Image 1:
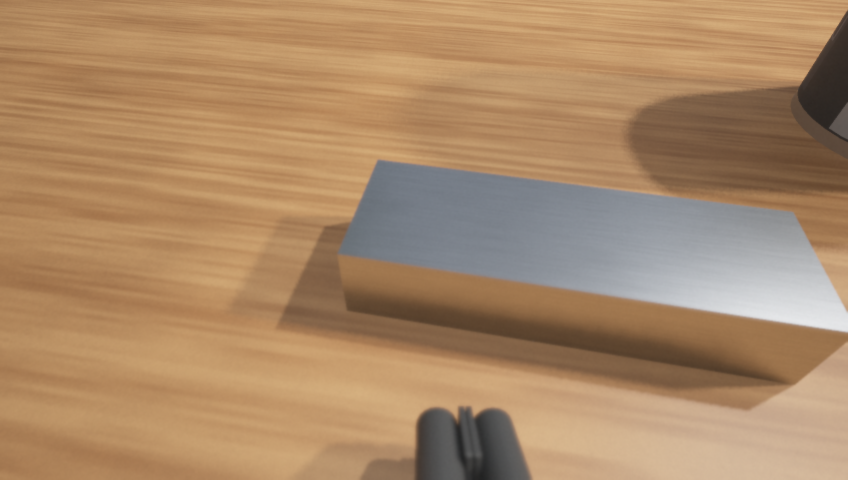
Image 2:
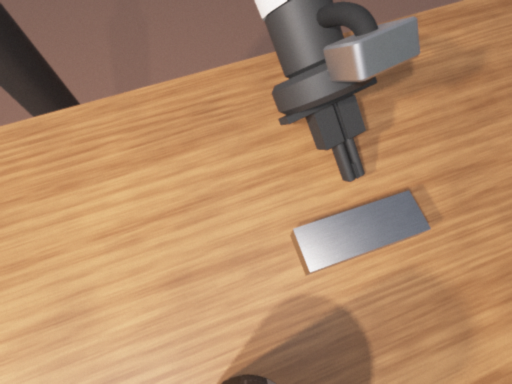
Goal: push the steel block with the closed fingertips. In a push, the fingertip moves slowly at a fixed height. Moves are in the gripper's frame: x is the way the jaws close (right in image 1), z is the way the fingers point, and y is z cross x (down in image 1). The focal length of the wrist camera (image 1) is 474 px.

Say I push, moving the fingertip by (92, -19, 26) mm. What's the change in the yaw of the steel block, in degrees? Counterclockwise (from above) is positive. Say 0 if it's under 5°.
14
